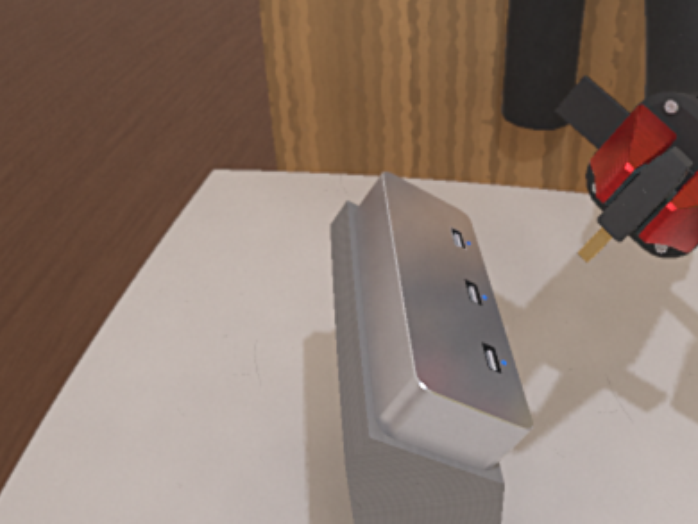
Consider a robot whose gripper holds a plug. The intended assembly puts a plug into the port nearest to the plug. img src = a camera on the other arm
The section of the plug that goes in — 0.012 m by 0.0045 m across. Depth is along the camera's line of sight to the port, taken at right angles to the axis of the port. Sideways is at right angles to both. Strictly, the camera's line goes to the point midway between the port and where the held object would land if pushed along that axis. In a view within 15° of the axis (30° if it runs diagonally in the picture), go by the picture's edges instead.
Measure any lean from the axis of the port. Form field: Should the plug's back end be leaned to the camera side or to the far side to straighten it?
The back end should be leaned 3° to the far side.
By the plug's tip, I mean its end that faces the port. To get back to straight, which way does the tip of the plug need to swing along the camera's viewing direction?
Toward the camera
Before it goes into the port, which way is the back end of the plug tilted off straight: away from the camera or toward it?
The back end is tilted 3° toward the camera.
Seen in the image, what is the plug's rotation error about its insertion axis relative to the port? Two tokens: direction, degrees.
clockwise 37
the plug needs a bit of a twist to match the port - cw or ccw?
ccw
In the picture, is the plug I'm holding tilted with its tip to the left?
Yes
